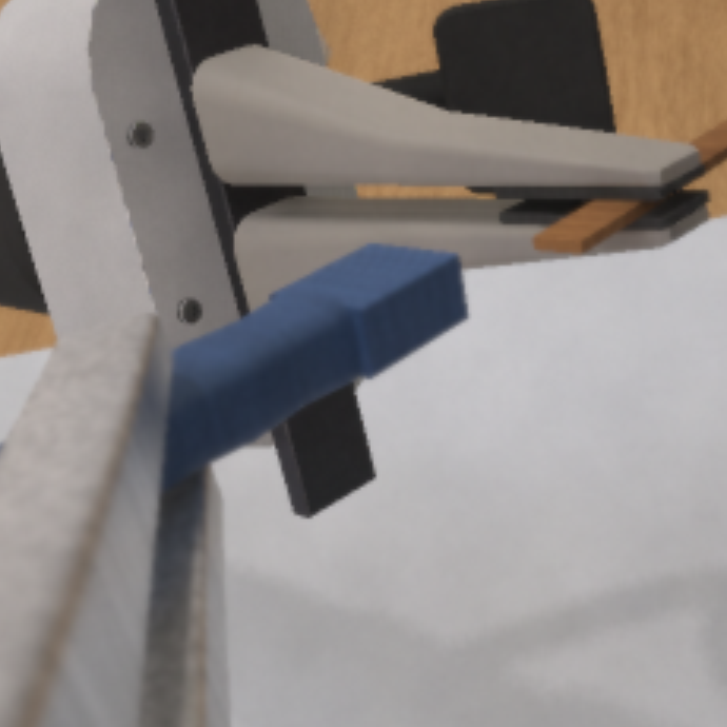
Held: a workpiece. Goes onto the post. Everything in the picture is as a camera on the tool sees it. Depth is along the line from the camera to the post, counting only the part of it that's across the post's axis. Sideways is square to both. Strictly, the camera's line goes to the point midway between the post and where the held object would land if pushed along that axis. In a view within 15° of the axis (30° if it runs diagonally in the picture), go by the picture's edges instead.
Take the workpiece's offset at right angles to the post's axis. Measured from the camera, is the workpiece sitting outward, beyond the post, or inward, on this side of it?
Inward
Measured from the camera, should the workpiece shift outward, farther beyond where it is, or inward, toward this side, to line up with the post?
Outward
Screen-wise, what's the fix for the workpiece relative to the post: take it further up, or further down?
Take it further down on the screen.
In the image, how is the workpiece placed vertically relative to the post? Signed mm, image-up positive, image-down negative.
+4.8 mm
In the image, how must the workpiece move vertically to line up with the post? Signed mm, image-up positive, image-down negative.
-4.8 mm
